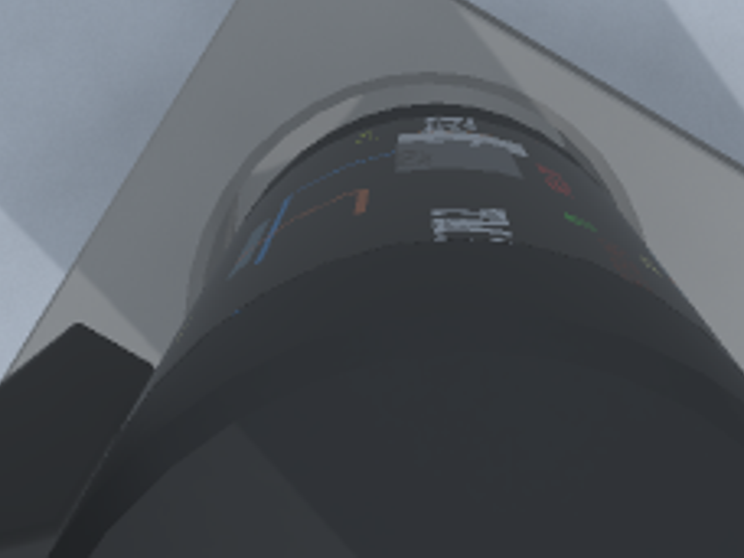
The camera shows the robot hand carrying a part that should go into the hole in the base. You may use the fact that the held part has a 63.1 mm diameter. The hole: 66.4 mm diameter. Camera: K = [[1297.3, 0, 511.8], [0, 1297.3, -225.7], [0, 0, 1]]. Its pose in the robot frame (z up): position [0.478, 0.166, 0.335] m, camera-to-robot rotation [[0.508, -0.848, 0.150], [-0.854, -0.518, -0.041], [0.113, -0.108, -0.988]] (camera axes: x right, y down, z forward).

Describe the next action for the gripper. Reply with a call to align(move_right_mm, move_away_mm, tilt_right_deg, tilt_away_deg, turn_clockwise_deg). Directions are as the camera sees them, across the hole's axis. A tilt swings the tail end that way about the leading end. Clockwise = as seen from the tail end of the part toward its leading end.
align(-1.0, -0.8, 2, 1, 0)
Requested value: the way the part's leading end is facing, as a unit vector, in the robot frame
[0.00, -0.04, -1.00]
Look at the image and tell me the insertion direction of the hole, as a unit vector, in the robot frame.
[0.00, 0.00, -1.00]
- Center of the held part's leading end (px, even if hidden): [432, 318]
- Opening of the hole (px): [424, 311]
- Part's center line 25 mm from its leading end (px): [435, 373]
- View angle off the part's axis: 16 degrees
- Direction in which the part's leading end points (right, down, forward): [-0.08, 0.12, 0.99]
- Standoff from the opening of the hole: 1.3 mm
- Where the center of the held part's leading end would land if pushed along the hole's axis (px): [431, 315]
